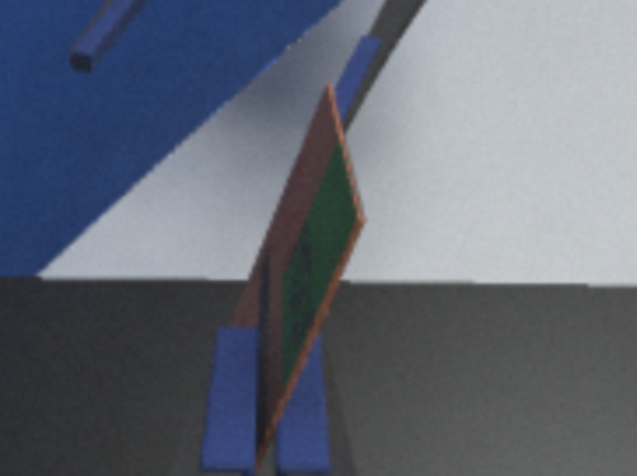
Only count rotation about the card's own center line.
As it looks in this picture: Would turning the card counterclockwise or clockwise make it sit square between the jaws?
Counterclockwise
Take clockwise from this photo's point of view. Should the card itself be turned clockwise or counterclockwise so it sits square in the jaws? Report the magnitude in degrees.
Counterclockwise, 20°
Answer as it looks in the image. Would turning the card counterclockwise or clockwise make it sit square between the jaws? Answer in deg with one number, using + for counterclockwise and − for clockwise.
20
